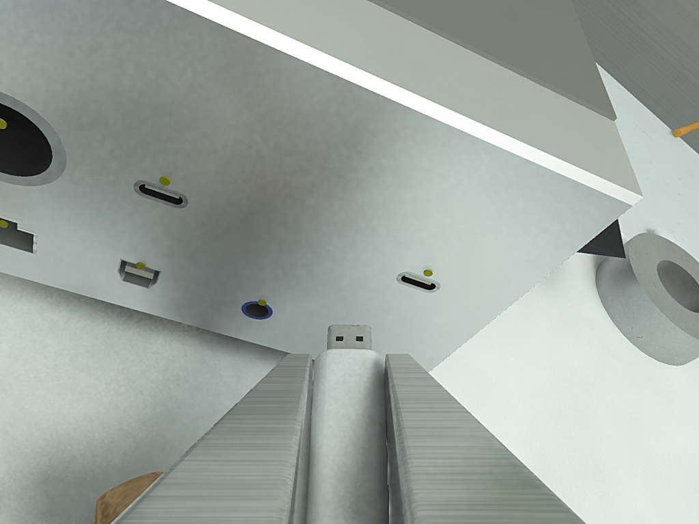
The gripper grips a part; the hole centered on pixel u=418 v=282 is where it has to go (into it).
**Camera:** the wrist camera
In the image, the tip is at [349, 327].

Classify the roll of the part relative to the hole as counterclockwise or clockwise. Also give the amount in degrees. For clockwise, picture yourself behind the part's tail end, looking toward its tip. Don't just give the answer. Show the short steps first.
Across its tip, its midline runs from [328, 327] to [371, 328]
Matched to the hole, that would run from [329, 322] to [369, 333]
So it's rolled about 25° counterclockwise
Final answer: Counterclockwise, 25°
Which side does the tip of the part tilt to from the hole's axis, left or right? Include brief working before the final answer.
Tip at [349, 327]
30 mm back along its center line: [347, 487]
If it were straight, that would be at [338, 489]
The difference has a component of 9.3 px right
At about 6.42 px/mm, that's 9.3 / 6.42 = 1.4 mm
Its tail end leans asin(1.4 / 30) = 3° that way, so its tip points left
Final answer: Left
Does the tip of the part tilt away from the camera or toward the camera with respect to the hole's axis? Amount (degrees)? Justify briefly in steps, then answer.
If it were straight, the part would be seen about 57° from end-on
It's seen about 55° from end-on
Its tail end leans 57 - 55 = 2° toward the camera, so its tip points away from the camera
Final answer: Away, 2°
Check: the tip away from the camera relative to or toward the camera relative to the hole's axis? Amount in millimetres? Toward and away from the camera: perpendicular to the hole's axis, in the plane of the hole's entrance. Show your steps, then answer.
Tip at [349, 327], hole at [418, 282]
Gap along the axis ≈ 20.2 mm
Pushed straight in, it lands at [355, 247]
Its miss has a component of 33.7 px toward the camera
Scale that way ≈ 2.91 px/mm
Offset = 33.7 / 2.91 = 11.6 mm
Final answer: Toward, 11.6 mm
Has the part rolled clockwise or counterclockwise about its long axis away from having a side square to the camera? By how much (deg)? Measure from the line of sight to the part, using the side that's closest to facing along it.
0°
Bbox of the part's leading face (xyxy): [328, 323, 371, 331]
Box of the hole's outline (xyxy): [401, 274, 435, 289]
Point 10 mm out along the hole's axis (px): [419, 319]
